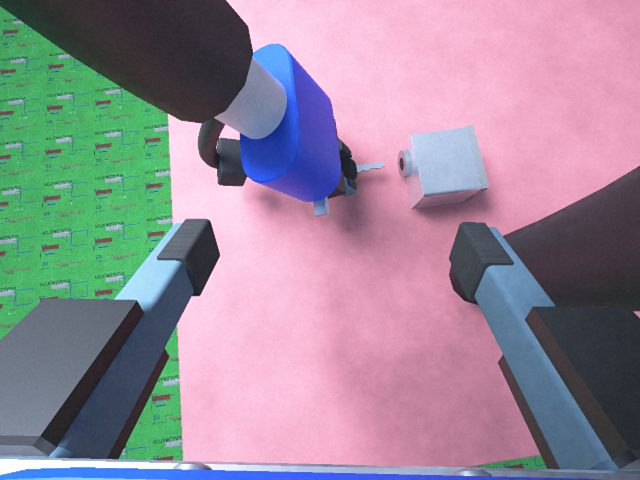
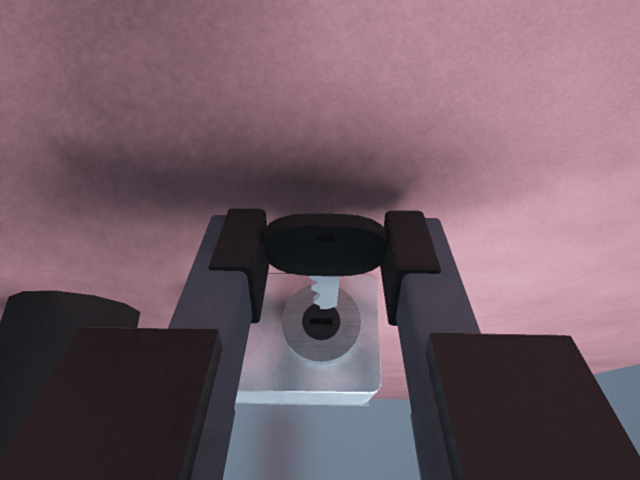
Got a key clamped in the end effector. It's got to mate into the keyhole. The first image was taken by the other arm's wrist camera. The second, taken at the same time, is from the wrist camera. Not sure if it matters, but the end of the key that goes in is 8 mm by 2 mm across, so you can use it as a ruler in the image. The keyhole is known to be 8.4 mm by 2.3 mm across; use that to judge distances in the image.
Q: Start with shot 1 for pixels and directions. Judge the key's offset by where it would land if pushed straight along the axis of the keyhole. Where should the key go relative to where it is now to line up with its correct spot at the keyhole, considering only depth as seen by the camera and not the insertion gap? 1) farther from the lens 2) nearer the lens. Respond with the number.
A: 2

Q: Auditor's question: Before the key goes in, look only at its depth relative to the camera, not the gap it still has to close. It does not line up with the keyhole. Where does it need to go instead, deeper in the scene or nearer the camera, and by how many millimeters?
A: Nearer the camera, 0.9 mm

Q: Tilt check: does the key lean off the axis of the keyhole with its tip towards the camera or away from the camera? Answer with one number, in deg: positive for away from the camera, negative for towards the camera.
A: -2

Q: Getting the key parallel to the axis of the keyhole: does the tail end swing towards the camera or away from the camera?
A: Towards

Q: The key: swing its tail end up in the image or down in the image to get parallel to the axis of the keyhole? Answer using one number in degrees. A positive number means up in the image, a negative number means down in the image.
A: 0

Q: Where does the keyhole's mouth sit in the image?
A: [401, 164]

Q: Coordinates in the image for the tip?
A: [384, 165]

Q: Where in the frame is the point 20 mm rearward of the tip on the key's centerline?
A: [366, 167]

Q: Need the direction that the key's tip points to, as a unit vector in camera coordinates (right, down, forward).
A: [0.99, -0.13, 0.01]

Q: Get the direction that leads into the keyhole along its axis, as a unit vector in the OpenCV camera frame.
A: [0.99, -0.14, 0.04]

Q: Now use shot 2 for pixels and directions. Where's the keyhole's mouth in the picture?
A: [321, 321]

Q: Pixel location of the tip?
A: [324, 305]

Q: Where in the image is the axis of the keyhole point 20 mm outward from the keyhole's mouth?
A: [319, 306]

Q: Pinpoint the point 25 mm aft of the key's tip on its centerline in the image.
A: [324, 278]

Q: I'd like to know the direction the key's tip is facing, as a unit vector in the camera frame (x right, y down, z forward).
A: [0.00, 0.44, 0.90]

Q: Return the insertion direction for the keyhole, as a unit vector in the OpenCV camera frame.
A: [0.02, 0.41, 0.91]

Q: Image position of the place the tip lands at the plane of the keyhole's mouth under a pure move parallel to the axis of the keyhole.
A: [324, 319]

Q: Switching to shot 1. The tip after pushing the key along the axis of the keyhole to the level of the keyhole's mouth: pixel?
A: [401, 163]
